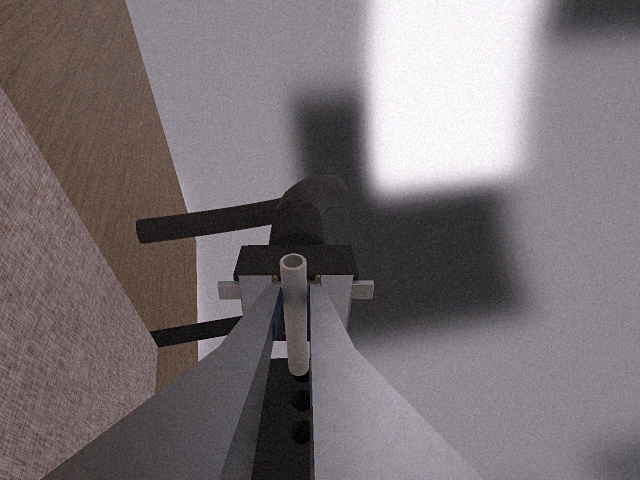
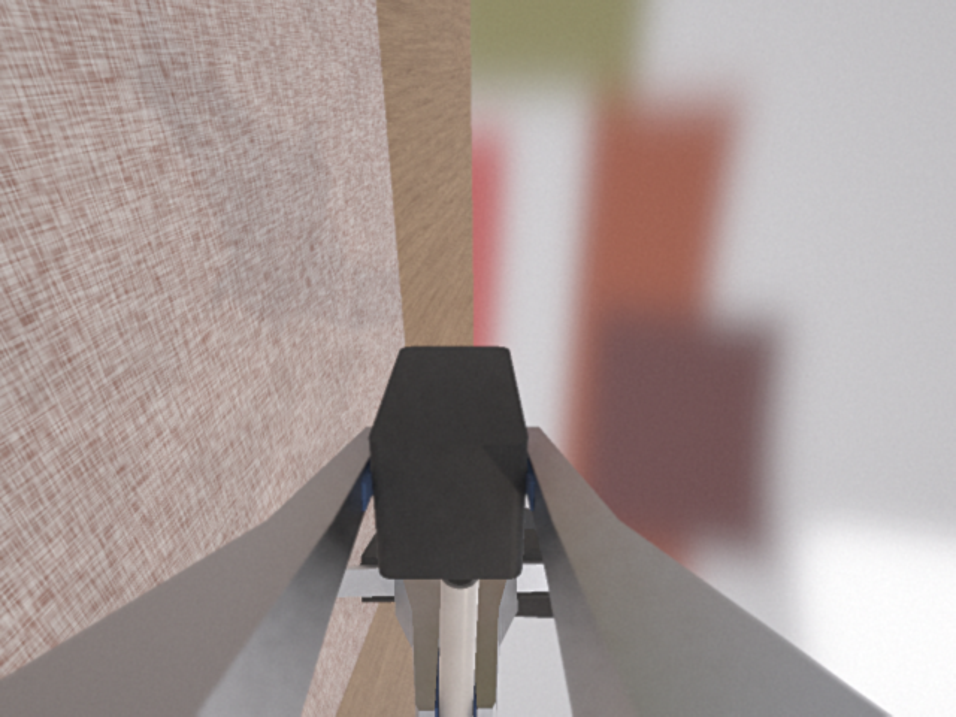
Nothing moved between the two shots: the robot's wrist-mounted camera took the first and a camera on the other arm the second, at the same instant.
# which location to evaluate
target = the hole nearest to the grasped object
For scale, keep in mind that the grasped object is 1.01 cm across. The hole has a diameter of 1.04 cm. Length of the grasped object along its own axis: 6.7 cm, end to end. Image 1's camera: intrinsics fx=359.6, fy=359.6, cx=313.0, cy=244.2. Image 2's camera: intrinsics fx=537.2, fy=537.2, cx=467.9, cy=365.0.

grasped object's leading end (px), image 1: x=298, y=366
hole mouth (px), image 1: x=301, y=372
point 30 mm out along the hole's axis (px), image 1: x=302, y=335
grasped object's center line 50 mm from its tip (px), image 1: x=294, y=293
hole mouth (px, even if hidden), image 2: x=465, y=556
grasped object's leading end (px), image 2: x=459, y=575
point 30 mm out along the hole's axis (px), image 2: x=465, y=643
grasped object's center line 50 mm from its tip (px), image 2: x=455, y=710
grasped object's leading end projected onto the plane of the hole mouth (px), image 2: x=459, y=552
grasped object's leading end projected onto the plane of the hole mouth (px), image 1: x=298, y=375
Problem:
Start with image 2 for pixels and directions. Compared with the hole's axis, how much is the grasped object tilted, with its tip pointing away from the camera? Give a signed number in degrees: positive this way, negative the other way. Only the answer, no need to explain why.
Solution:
1
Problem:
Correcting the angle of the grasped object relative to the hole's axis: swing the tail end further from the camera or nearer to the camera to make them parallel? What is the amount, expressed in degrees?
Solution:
further, 1°
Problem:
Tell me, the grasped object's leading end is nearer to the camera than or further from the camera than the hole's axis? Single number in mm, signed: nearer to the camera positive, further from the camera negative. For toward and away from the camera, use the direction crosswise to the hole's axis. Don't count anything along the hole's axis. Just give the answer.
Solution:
-1
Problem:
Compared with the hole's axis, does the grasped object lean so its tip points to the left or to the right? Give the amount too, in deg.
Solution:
right, 2°
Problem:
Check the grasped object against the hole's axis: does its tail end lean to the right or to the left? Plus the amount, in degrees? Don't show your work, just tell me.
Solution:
left, 2°
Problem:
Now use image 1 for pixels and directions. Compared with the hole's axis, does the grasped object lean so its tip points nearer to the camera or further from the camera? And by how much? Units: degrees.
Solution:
nearer, 1°
